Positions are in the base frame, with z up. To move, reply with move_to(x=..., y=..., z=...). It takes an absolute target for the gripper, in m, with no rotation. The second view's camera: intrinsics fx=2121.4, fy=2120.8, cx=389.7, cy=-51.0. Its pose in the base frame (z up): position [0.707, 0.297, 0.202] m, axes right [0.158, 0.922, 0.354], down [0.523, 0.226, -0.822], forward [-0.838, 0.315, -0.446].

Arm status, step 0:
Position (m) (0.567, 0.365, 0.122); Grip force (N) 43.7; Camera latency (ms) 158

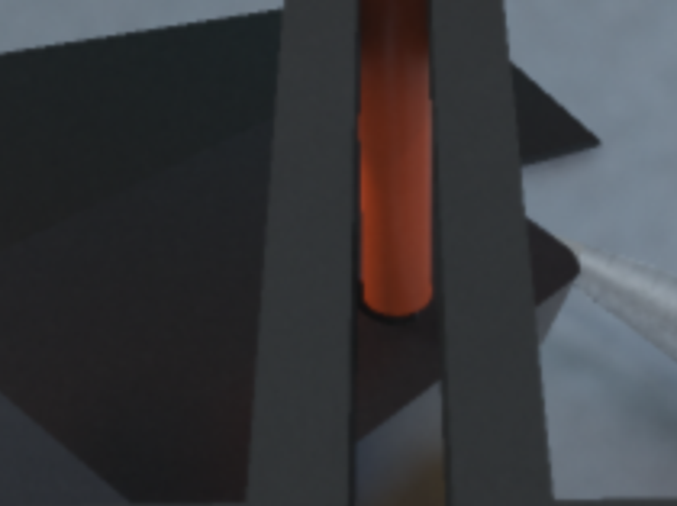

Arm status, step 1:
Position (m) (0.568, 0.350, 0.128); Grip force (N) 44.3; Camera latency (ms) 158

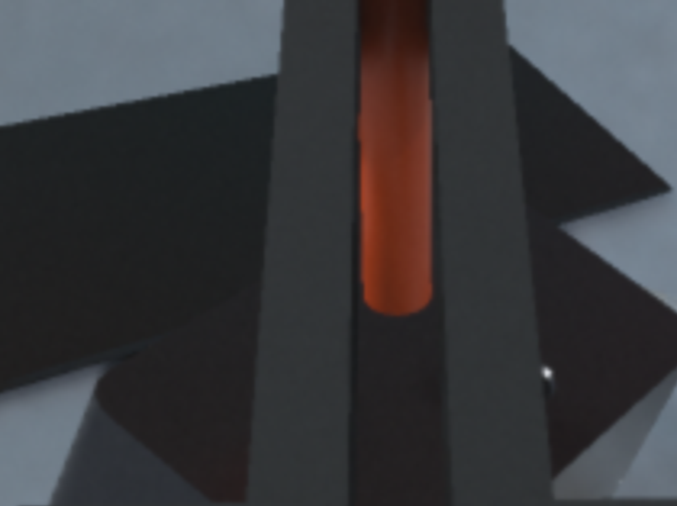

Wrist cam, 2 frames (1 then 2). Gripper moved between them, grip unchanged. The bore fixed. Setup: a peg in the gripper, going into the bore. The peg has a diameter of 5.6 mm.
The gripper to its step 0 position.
move_to(x=0.567, y=0.365, z=0.122)

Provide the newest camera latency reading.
158 ms
